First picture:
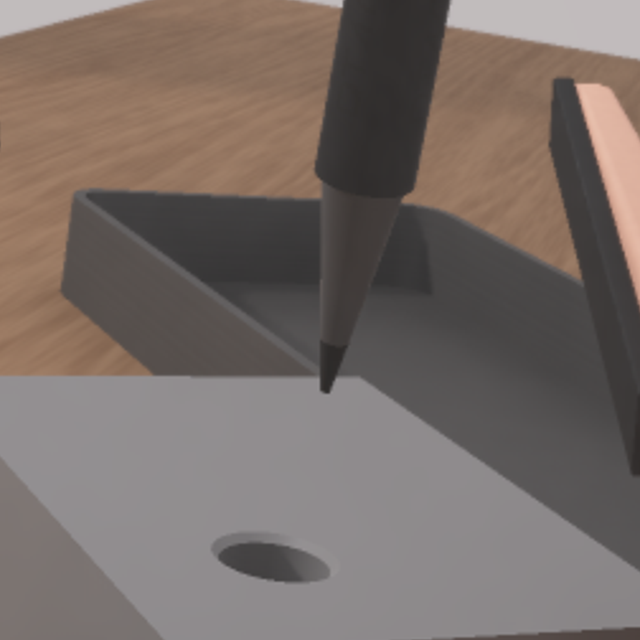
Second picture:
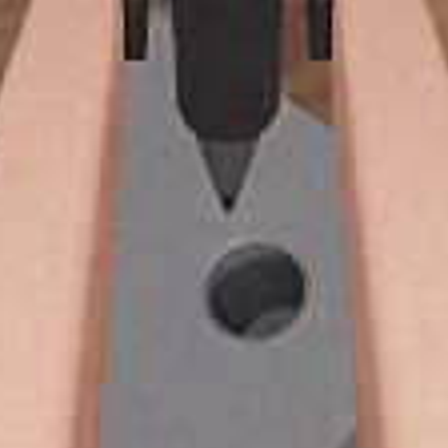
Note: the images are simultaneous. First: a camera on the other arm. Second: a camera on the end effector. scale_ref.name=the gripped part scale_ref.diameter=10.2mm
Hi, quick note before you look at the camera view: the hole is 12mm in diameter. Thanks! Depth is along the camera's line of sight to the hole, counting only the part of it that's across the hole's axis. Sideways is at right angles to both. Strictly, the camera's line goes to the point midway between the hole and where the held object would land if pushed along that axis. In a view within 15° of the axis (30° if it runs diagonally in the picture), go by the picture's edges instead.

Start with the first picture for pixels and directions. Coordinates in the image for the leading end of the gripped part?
[325, 391]

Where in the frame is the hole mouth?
[275, 556]

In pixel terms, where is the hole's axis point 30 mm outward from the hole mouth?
[317, 283]

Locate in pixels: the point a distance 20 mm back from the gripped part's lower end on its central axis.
[357, 215]

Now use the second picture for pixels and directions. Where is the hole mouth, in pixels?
[254, 286]

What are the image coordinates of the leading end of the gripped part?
[227, 208]

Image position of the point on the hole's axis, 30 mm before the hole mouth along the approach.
[210, 194]

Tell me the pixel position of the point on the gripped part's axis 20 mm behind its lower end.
[227, 119]

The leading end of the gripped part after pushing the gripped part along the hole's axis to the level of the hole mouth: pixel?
[253, 265]

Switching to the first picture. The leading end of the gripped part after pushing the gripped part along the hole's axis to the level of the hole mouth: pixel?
[298, 563]

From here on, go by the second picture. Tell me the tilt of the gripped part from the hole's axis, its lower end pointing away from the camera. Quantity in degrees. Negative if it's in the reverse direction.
-1

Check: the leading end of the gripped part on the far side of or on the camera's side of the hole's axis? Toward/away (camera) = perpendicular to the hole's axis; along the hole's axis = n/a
far side

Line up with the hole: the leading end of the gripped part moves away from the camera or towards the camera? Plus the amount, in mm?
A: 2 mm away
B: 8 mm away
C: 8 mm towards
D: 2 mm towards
D

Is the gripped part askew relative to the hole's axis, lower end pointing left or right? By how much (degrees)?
11° left
